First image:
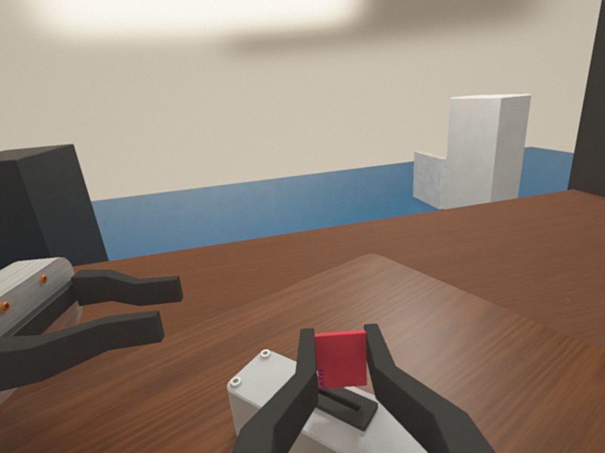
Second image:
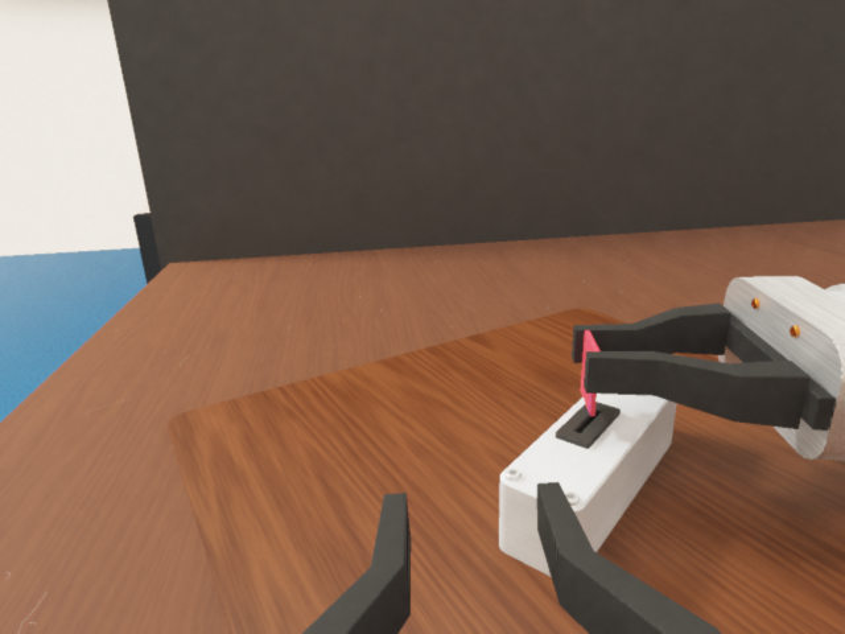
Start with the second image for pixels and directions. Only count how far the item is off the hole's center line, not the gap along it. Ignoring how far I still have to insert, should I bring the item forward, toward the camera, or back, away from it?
I should bring it forward.
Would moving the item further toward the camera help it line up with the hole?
Yes
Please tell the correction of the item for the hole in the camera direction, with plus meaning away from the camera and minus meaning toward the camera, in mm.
-3.1 mm
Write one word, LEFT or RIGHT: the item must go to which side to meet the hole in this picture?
RIGHT
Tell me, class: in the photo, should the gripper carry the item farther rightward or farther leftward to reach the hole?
It should carry it farther rightward.
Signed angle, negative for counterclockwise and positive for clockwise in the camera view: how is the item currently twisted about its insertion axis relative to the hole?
-34.6°
